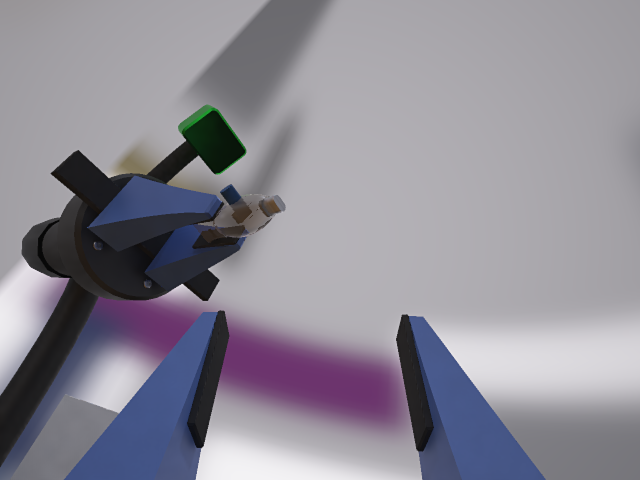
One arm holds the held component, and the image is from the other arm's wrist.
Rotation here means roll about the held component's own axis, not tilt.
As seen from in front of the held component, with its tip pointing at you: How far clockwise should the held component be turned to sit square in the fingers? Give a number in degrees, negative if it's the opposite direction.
-11
